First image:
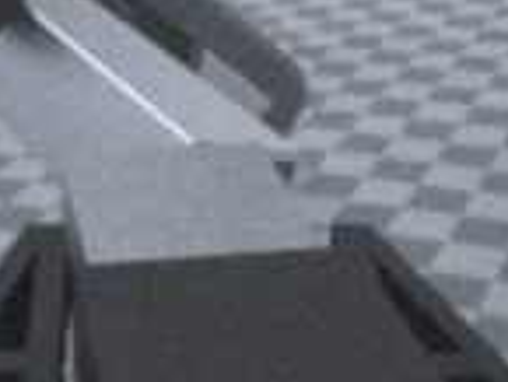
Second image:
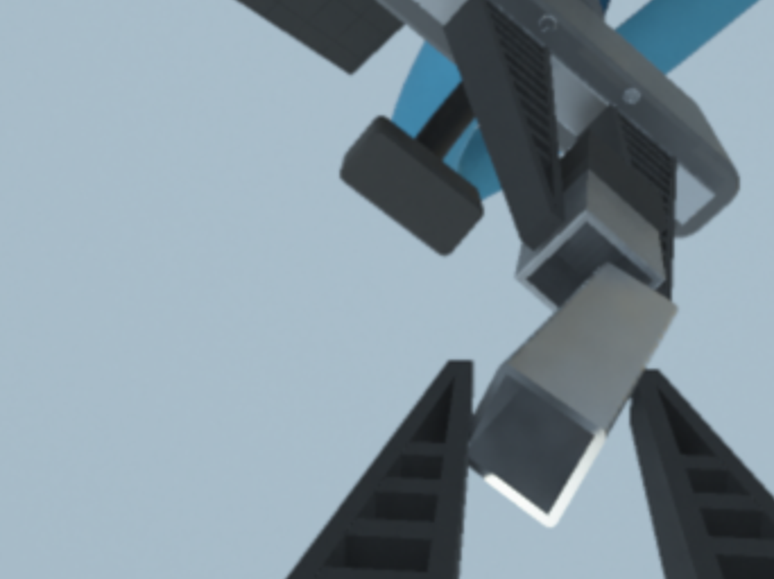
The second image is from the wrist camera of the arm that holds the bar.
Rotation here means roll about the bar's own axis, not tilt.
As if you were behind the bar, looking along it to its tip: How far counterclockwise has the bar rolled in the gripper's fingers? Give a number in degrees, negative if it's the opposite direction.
-25

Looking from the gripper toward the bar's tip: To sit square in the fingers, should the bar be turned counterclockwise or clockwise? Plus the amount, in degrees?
counterclockwise, 25°

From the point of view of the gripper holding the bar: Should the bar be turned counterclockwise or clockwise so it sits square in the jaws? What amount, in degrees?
counterclockwise, 25°
